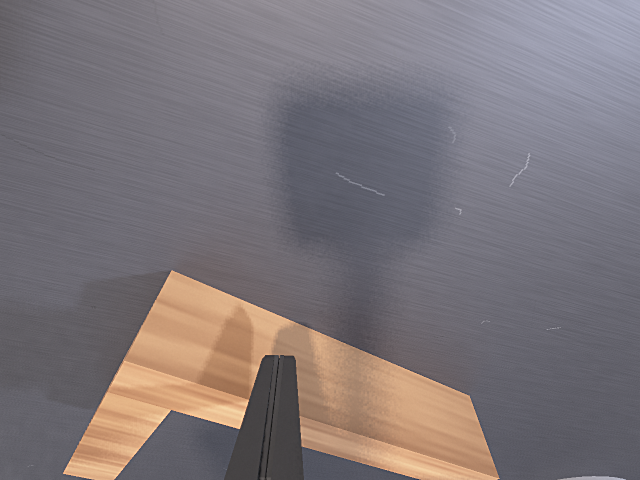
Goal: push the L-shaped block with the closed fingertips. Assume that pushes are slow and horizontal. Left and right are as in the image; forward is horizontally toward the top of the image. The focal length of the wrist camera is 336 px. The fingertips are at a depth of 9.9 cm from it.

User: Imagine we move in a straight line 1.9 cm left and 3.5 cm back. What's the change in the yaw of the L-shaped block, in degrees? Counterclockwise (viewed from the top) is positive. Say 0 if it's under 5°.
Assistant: 19

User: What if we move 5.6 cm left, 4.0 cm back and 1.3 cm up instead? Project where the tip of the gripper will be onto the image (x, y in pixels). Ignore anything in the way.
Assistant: (117, 462)

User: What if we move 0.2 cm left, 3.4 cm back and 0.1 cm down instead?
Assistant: (280, 411)

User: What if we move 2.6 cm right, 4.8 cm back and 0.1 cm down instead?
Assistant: (356, 428)
